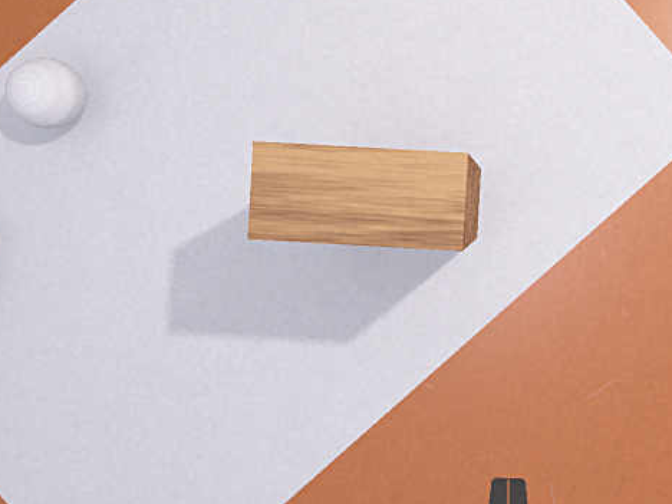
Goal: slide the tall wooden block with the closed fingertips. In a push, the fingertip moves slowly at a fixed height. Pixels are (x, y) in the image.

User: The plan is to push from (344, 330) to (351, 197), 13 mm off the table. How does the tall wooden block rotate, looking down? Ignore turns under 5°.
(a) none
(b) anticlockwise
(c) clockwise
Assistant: c

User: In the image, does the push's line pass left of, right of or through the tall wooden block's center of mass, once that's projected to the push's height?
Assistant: Left of it

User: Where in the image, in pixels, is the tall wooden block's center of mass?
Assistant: (384, 198)
